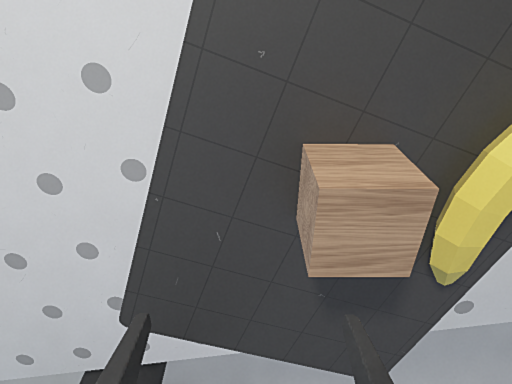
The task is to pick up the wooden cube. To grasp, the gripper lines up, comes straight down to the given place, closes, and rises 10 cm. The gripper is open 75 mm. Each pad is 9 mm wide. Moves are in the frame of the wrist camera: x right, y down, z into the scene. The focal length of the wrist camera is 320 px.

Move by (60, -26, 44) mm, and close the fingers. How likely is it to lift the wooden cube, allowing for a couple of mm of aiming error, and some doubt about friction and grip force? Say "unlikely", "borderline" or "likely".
borderline
